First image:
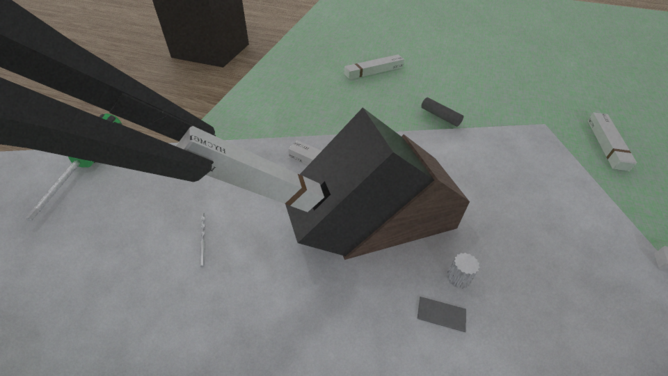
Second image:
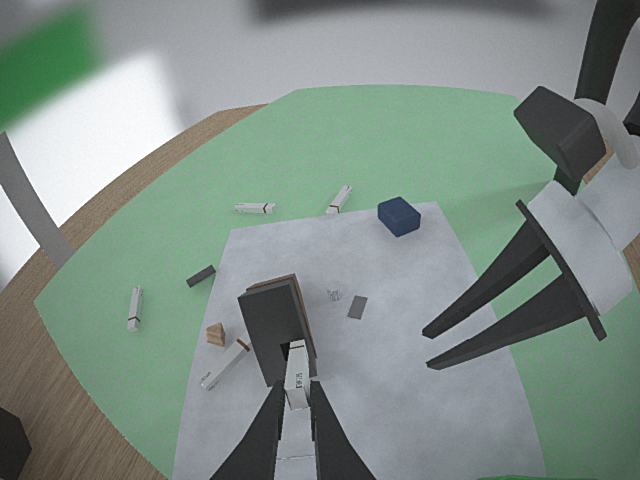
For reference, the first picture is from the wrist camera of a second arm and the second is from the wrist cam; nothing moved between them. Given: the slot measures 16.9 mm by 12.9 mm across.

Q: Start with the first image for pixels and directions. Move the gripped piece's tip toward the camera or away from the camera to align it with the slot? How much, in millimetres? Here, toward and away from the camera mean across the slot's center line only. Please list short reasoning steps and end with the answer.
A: The first image: tip at (314, 198), slot at (319, 196)
The second image: tip at (299, 348), slot at (289, 351)
Let g be the gap along the axis, d the offset away from the first image's camera, and s the offset downward in the first image
s ≈ 2.5 mm
In the first image it looks 2.2 mm out along the axis: 0.76 g + 0.64 d = 2.2
In the second image it looks 7.9 mm across the axis (right is positive): -0.54 d + 0.84 s = 7.9
Solving: g = 11.9 mm, d = -10.7 mm
Answer: away, 10.7 mm
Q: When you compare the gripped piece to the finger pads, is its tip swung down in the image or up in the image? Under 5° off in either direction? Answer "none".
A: none
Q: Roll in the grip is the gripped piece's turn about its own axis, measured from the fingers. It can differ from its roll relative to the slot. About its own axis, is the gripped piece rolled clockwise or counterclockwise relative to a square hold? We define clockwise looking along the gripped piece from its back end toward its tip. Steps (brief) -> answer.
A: Across its tip, its midline runs from (307, 204) to (321, 191)
Square in the fingers, that would run from (307, 202) to (322, 193)
So it's rolled about 14° counterclockwise
Answer: counterclockwise
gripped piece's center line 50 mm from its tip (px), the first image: (246, 170)
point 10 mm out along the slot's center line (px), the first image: (308, 191)
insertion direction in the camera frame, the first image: [0.68, 0.31, 0.67]
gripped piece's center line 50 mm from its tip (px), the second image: (298, 373)
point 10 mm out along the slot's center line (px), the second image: (288, 355)
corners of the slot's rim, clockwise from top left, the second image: (279, 344), (293, 340), (299, 357), (285, 361)
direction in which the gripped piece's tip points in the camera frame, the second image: [-0.06, 0.05, 1.00]
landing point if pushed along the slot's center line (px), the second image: (299, 344)
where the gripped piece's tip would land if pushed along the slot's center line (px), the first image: (328, 203)
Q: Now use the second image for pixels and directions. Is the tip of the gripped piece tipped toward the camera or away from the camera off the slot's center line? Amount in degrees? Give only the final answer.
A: 0°
